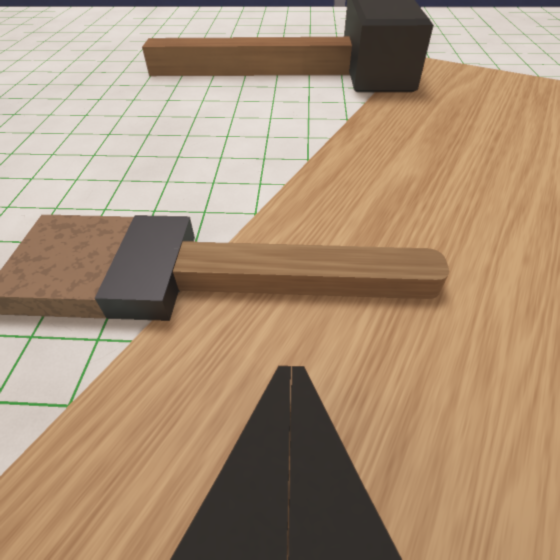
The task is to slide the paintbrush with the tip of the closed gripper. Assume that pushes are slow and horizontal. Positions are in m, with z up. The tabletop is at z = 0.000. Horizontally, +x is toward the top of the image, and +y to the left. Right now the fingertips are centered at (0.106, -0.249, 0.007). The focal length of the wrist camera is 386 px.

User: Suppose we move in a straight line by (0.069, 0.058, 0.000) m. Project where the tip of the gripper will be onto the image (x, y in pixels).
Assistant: (158, 245)

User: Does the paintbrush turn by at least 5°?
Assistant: No.
